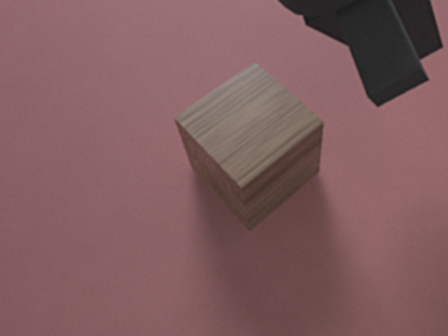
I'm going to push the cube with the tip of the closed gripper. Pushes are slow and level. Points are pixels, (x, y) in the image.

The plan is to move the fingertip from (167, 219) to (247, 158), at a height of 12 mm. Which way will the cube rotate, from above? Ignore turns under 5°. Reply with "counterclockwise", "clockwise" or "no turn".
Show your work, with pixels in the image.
In the image, it goes mostly right.
The center of mass is at (252, 146). Projected to the push's height, it's at (253, 153).
The push's line passes through the center of mass.
Pushing right, through the center of mass, slides it with almost no turn.
Answer: no turn
